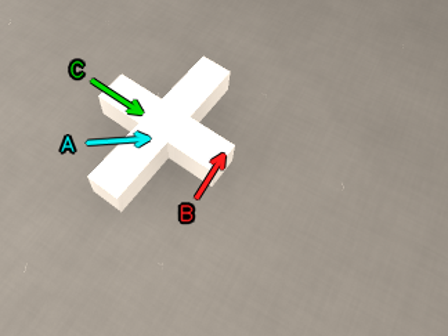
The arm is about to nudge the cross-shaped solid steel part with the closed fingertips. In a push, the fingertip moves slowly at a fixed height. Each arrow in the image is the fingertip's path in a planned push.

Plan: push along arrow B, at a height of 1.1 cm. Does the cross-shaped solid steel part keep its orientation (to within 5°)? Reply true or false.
false
